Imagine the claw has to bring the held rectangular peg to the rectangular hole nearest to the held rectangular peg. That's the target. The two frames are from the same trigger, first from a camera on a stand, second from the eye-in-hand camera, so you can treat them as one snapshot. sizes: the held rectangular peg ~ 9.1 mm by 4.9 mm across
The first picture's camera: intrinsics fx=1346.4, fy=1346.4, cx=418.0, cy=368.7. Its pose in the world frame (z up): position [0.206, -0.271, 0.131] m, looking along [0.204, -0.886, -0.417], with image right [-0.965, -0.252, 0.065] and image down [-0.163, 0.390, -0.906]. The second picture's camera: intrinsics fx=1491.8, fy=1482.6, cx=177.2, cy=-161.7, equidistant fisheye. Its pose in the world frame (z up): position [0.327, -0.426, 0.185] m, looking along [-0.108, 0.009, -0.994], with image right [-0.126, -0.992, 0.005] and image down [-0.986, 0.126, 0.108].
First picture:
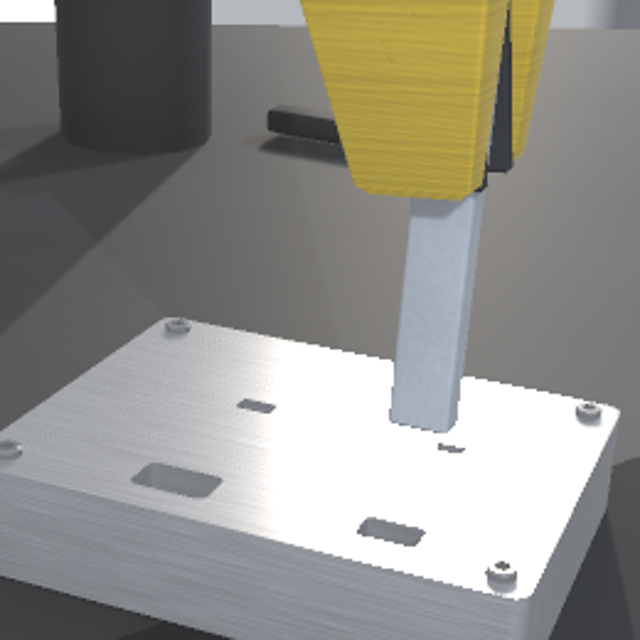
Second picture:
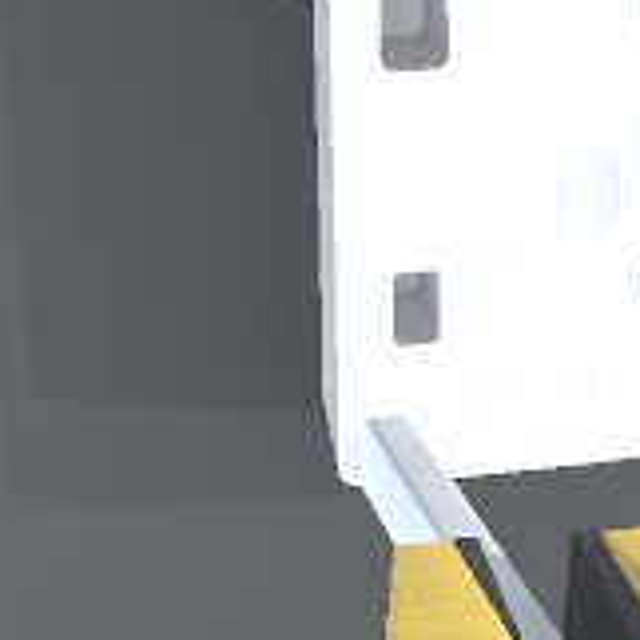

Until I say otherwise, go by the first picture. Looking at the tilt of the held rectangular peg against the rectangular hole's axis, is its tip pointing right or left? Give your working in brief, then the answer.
Tip at (422,425)
30 mm back along its center line: (445,218)
If it were straight, that would be at (437,225)
The difference has a component of 8.4 px right
At about 7.42 px/mm, that's 8.4 / 7.42 = 1.1 mm
Its rear end leans asin(1.1 / 30) = 2° that way, so its tip points left
Final answer: left
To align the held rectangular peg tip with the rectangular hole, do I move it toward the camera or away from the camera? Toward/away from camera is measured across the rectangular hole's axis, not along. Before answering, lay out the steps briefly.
The first picture: tip at (422,425), rectangular hole at (390,531)
The second picture: tip at (384,450), rectangular hole at (416,309)
Let g be the gap along the axis, d the offset away from the first picture's camera, and s the offset to the right in the first picture
s ≈ 3.6 mm
In the first picture it looks 15.3 mm out along the axis: 0.85 g + 0.52 d - 0.01 s = 15.3
In the second picture it looks -8.6 mm across the axis (right is positive): 1.0 d - 0.02 s = -8.6
Solving: g = 23.3 mm, d = -8.5 mm
Final answer: away
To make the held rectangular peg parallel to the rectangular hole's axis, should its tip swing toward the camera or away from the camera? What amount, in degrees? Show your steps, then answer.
Tip at (422,425)
30 mm back along its center line: (445,218)
If it were straight, that would be at (437,225)
The difference has a component of 10.6 px away from the camera
At about 2.35 px/mm, that's 10.6 / 2.35 = 4.5 mm
Its rear end leans asin(4.5 / 30) = 9° that way, so its tip points toward the camera
Final answer: away, 9°
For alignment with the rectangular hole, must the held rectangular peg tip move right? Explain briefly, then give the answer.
Tip at (422,425), rectangular hole at (390,531)
Gap along the axis ≈ 23.2 mm
Pushed straight in, it lands at (412,563)
Its miss has a component of 23.6 px right
Scale that way ≈ 6.55 px/mm
Offset = 23.6 / 6.55 = 3.6 mm
Final answer: no
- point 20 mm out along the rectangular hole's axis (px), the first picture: (398,417)
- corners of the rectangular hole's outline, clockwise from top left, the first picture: (367,516), (426,530), (414,547), (354,533)
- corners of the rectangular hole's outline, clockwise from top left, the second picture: (393,274), (439,271), (439,343), (393,347)
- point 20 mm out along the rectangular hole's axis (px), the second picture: (444,383)
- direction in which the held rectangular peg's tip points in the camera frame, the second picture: [-0.16, -0.09, 0.98]
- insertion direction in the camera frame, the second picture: [-0.01, -0.11, 0.99]
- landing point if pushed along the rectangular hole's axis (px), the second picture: (358,357)
